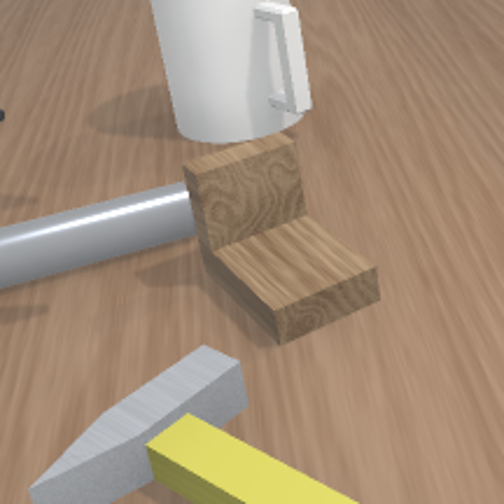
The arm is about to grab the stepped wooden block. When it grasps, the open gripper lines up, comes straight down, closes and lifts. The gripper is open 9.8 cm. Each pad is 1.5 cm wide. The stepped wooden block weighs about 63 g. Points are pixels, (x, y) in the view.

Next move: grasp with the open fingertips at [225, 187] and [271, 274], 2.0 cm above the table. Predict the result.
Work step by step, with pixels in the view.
Way in: clear.
The fingers overlap it by 3.8 cm from their tips.
Width at the pads: 1.9 cm
Once gripped, the pads press on it head-on.
Weight: about 63 g
Center of mass: [273, 243], 2.2 cm horizontally from the middle of where it's gripped
The pads can hold that.
Answer: It's held firmly, and lifts cleanly.
